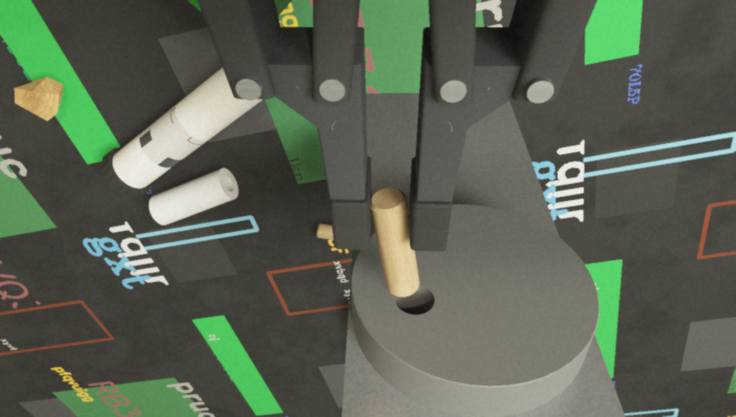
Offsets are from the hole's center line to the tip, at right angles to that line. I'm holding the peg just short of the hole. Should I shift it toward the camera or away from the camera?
I should shift it away from the camera.
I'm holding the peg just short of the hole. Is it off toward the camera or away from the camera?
It's off toward the camera.
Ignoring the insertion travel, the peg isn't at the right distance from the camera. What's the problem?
It's too close to the camera.
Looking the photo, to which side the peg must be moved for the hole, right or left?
Right
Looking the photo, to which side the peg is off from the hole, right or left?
Left
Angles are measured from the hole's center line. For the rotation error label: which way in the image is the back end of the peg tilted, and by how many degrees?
Left, 8.0°
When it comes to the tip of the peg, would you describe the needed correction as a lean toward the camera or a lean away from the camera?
Toward
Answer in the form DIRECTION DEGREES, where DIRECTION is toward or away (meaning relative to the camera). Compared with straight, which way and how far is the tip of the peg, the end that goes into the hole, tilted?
away 4.4
